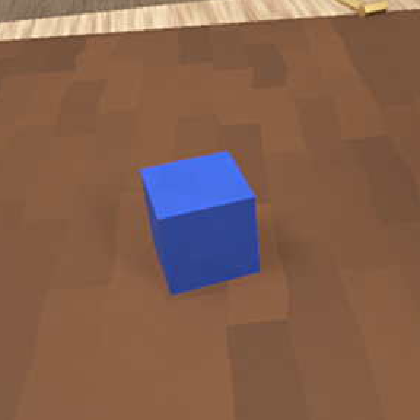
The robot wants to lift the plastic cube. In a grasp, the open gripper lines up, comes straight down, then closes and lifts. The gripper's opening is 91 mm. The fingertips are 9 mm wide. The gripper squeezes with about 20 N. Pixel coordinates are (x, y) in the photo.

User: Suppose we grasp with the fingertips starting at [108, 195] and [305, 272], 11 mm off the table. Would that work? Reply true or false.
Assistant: true
